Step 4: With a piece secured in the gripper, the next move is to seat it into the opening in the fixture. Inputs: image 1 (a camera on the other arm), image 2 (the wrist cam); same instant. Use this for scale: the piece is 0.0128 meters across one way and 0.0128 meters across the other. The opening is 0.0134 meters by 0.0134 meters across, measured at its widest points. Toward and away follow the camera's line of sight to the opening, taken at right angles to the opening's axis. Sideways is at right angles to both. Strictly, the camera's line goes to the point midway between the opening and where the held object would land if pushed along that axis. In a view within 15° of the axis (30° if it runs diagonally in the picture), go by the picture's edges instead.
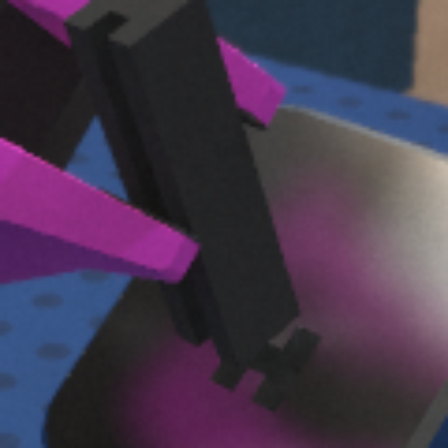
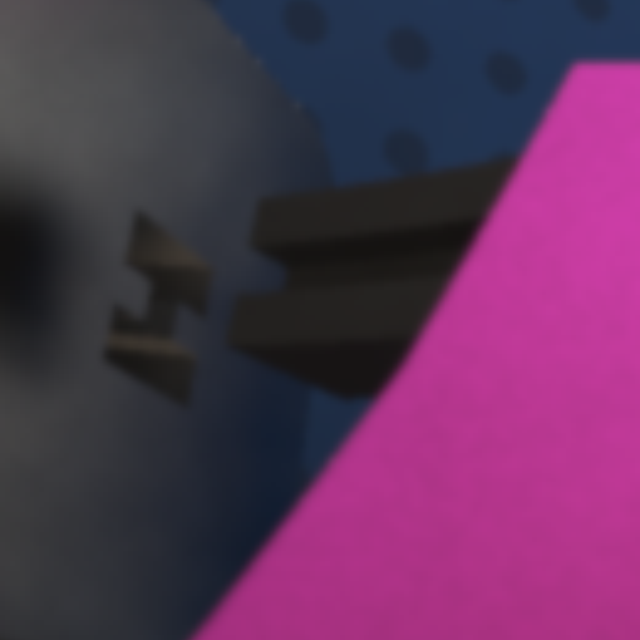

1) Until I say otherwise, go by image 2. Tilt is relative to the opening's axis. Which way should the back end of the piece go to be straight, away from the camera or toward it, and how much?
Away from the camera, 19.1 degrees.
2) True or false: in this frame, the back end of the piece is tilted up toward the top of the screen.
True
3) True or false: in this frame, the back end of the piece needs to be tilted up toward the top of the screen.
False
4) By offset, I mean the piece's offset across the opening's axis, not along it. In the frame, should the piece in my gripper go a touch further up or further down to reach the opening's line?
down
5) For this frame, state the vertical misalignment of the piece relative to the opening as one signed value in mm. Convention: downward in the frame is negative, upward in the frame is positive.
+1.8 mm
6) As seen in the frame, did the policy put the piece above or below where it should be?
Above
